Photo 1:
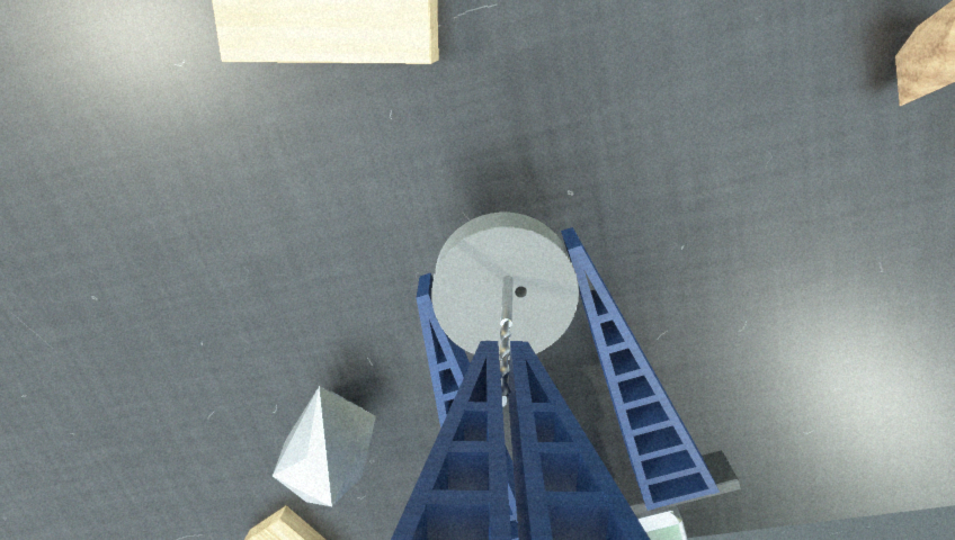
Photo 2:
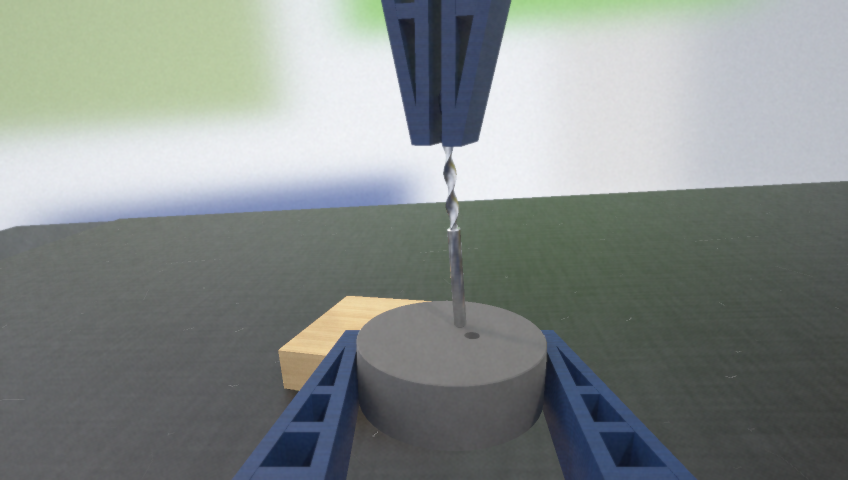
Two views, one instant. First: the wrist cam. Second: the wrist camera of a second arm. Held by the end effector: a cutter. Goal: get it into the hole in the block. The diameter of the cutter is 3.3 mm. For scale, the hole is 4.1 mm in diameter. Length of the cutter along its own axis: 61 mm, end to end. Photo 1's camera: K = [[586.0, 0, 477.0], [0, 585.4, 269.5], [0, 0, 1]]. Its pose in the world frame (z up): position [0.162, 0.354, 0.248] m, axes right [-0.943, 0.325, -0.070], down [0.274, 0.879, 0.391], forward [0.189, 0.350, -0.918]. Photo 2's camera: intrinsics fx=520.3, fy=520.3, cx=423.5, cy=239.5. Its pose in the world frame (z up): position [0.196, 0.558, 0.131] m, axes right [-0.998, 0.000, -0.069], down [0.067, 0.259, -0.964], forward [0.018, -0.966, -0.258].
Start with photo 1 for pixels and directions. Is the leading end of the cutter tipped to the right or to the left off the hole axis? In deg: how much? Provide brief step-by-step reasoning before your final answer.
Leading end at x=508, y=279
50 mm back along its center line: x=504, y=371
If it were straight, that would be at x=517, y=357
The difference has a component of 14.3 px to the left
At about 4.0 px/mm, that's 14.3 / 4.0 = 3.6 mm
Its tail end leans asin(3.6 / 50) = 4° that way, so its leading end points to the right
Final answer: Right, 4°

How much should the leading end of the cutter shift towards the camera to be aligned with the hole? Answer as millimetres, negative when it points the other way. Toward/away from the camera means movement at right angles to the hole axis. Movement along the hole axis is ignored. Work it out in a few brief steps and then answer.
Photo 1: leading end at x=508, y=279, hole at x=521, y=292
Photo 2: leading end at x=460, y=325, hole at x=472, y=335
Let g be the gap along the axis, d the offset away from photo 1's camera, and s the offset to the right in photo 1
s ≈ -3.7 mm
In photo 1 it looks -4.7 mm out along the axis: 0.41 g + 0.91 d + 0.02 s = -4.7
In photo 2 it looks 2.6 mm out along the axis: 0.9 g - 0.43 d - 0.03 s = 2.6
Solving: g = 0.3 mm, d = -5.2 mm
Final answer: -5.2

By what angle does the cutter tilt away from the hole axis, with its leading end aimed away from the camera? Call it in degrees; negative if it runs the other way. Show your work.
Leading end at x=508, y=279
50 mm back along its center line: x=504, y=371
If it were straight, that would be at x=517, y=357
The difference has a component of 12.8 px further from the camera
At about 3.46 px/mm, that's 12.8 / 3.46 = 3.7 mm
Its tail end leans asin(3.7 / 50) = 4° that way, so its leading end points nearer to the camera
Final answer: -4
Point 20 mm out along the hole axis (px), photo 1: x=525, y=319
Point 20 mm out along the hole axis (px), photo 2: x=474, y=262
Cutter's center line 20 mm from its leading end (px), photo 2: x=455, y=256
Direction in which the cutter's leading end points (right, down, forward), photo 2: [0.08, 0.94, 0.32]
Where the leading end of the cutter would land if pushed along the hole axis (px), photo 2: x=460, y=326
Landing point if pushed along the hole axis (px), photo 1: x=507, y=279
